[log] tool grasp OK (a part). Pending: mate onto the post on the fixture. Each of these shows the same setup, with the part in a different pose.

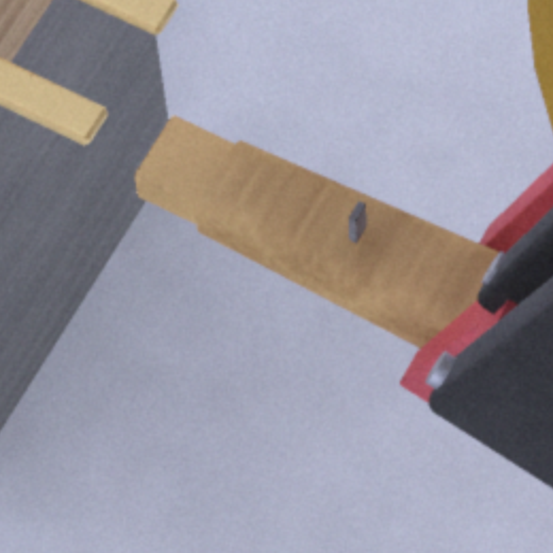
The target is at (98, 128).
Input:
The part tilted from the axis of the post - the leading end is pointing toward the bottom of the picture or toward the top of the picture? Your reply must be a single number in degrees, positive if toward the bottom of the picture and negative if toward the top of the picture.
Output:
0

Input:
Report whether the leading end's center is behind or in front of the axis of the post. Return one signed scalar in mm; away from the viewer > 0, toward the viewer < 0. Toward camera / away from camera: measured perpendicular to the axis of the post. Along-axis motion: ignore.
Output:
0.0

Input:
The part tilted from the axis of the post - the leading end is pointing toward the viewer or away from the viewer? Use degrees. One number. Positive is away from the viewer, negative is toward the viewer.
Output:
0

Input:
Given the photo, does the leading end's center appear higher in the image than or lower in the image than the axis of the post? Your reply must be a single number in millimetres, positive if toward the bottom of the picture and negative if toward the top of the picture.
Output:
0.0
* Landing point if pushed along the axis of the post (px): (98, 128)
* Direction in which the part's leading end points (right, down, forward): [-0.89, -0.40, 0.22]

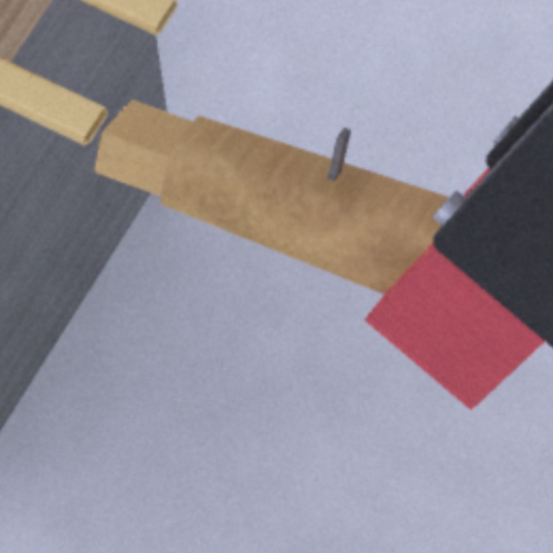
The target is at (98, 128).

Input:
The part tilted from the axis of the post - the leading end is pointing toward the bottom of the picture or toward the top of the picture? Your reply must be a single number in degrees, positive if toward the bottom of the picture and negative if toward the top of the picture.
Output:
5

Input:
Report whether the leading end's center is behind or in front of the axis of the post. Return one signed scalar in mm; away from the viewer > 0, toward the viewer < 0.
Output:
0.0

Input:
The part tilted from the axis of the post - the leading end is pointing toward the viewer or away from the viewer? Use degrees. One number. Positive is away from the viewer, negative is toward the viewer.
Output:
-2

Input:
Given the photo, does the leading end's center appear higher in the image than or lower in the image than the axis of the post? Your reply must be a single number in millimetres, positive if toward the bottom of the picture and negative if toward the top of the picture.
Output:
0.0
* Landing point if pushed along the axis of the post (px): (98, 128)
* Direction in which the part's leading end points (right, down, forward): [-0.93, -0.32, 0.18]

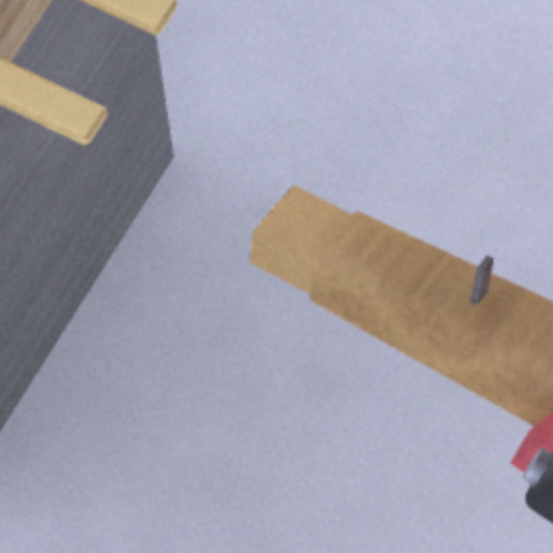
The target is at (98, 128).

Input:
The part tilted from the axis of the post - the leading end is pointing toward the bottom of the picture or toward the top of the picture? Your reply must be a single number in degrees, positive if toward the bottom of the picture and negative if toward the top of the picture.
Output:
-1

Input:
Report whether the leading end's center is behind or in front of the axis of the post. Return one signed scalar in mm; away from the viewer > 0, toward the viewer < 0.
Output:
1.2

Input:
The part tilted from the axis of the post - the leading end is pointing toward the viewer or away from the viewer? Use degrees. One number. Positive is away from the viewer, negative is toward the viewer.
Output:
3

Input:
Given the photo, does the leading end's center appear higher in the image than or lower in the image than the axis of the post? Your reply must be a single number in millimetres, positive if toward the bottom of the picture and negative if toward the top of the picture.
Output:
1.6
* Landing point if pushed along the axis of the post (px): (95, 139)
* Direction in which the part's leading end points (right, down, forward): [-0.87, -0.41, 0.28]

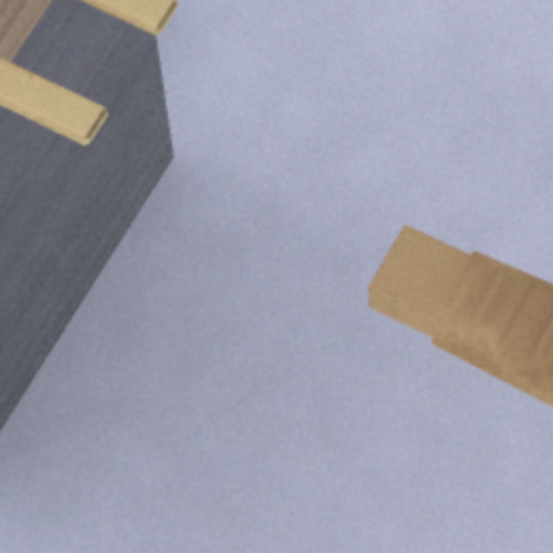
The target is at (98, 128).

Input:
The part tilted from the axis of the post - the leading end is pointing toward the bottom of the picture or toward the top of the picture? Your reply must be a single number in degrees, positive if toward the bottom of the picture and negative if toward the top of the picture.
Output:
0

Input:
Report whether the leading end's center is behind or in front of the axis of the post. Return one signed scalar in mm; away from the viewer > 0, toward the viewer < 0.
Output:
-0.1

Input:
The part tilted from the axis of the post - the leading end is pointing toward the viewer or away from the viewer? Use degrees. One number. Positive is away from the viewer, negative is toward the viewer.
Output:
0

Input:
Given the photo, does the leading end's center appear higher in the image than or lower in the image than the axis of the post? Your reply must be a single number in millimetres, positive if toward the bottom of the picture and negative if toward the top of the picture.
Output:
-0.1
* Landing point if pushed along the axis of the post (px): (98, 127)
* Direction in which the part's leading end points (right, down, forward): [-0.89, -0.39, 0.22]

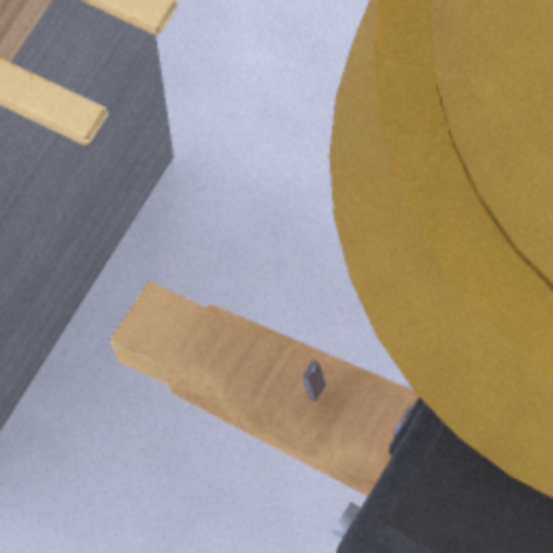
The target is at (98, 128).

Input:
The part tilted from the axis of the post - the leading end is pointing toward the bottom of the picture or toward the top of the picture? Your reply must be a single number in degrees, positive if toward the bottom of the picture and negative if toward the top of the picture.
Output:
1

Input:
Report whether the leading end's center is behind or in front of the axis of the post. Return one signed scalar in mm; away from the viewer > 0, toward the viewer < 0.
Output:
21.7

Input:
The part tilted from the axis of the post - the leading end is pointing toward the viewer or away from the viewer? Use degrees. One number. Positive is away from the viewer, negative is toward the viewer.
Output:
7

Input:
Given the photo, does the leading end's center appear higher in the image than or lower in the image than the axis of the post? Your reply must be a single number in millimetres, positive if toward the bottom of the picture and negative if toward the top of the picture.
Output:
22.6
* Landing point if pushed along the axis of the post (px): (67, 288)
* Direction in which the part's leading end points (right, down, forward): [-0.87, -0.35, 0.34]

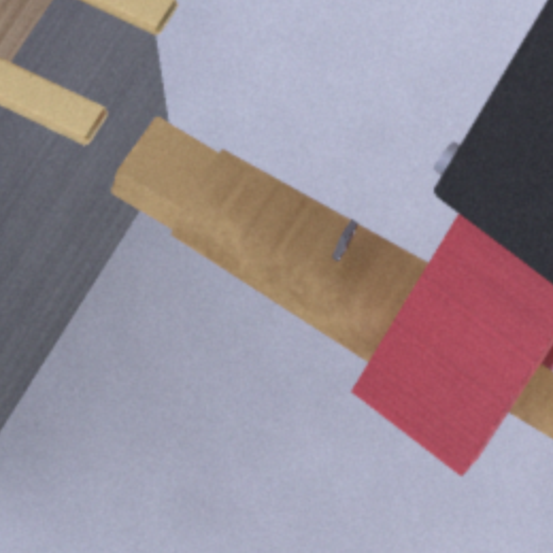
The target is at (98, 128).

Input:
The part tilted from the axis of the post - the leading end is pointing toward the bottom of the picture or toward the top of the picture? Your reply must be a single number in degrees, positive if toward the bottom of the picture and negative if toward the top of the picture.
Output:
-5

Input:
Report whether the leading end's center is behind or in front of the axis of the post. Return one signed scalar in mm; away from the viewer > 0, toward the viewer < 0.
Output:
0.8

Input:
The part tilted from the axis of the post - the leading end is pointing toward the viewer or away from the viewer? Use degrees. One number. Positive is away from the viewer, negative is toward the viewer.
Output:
-9

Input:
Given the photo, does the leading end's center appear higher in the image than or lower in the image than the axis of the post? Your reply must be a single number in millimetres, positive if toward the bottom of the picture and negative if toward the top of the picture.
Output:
1.1
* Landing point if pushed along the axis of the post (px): (96, 136)
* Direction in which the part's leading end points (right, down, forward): [-0.86, -0.50, 0.09]

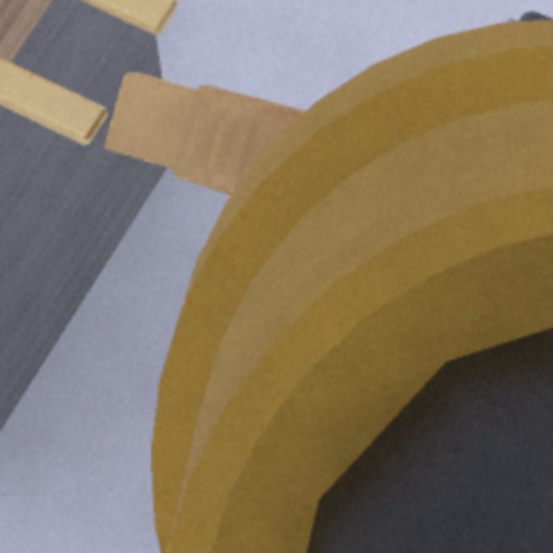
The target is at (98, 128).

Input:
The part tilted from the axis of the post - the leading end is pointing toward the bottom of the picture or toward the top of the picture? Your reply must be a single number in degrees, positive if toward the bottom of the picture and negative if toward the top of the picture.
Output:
9

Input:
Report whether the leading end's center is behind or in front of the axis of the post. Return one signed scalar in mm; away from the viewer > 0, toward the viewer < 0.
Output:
-3.6

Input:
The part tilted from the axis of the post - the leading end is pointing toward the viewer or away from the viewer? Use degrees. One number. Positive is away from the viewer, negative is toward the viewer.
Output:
-4

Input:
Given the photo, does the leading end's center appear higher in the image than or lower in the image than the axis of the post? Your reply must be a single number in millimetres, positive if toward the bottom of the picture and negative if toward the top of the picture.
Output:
-3.6
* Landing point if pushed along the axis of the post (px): (102, 101)
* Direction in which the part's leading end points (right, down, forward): [-0.95, -0.27, 0.14]

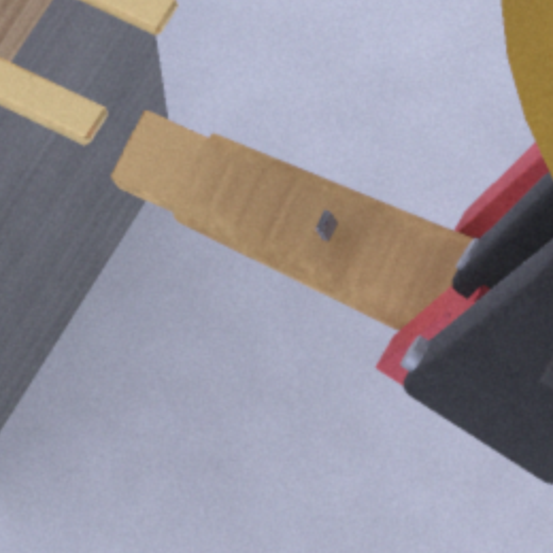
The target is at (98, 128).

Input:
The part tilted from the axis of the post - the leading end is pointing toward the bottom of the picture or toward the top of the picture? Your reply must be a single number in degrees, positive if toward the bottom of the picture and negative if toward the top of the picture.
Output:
1

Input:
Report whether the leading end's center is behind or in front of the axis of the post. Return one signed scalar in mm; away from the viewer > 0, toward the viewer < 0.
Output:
5.9

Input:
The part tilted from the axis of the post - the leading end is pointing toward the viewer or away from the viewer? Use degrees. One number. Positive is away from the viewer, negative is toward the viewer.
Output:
-1

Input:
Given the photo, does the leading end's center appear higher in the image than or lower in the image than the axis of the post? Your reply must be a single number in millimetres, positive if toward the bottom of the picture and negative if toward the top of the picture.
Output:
0.6
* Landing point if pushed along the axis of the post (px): (107, 137)
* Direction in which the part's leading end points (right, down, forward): [-0.90, -0.38, 0.20]
